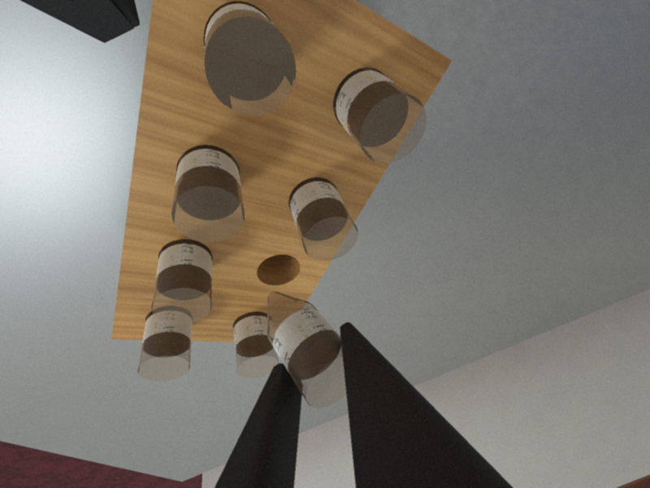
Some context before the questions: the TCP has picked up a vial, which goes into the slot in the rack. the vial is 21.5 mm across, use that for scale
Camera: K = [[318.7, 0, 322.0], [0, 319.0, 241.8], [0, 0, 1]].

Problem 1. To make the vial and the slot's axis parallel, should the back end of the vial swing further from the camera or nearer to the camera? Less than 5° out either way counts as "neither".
further
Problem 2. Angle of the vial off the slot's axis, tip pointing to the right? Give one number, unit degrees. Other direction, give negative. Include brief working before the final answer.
Tip at (273, 296)
30 mm back along its center line: (306, 341)
If it were straight, that would be at (285, 359)
The difference has a component of 24.2 px to the right
At about 2.76 px/mm, that's 24.2 / 2.76 = 8.8 mm
Its back end leans asin(8.8 / 30) = 17° that way, so its tip points to the left
So: -17
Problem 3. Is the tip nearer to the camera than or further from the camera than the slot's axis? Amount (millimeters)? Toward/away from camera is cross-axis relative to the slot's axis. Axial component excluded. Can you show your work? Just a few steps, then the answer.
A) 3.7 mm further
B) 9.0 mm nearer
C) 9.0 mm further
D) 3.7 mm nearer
Tip at (273, 296), slot at (278, 270)
Gap along the axis ≈ 23.0 mm
Pushed straight in, it lands at (266, 260)
Its miss has a component of 12.7 px nearer to the camera
Scale that way ≈ 1.41 px/mm
Offset = 12.7 / 1.41 = 9.0 mm
So: B
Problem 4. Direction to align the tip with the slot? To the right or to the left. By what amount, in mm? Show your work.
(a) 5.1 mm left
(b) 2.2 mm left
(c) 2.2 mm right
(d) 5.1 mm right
Tip at (273, 296), slot at (278, 270)
Gap along the axis ≈ 23.0 mm
Pushed straight in, it lands at (266, 260)
Its miss has a component of 10.4 px to the left
Scale that way ≈ 2.04 px/mm
Offset = 10.4 / 2.04 = 5.1 mm
So: d
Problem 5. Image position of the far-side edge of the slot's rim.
(281, 284)
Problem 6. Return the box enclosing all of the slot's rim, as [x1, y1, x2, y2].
[256, 254, 300, 285]
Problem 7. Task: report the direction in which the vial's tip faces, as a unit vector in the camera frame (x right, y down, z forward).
[-0.52, -0.42, 0.74]
